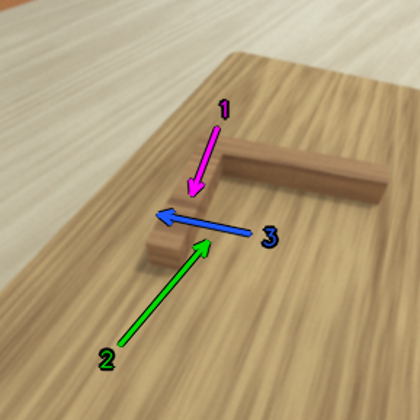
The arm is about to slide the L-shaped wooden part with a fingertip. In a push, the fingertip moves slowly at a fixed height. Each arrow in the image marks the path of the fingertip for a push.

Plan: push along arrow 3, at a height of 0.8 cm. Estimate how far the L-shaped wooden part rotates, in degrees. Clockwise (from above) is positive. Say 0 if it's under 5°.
18
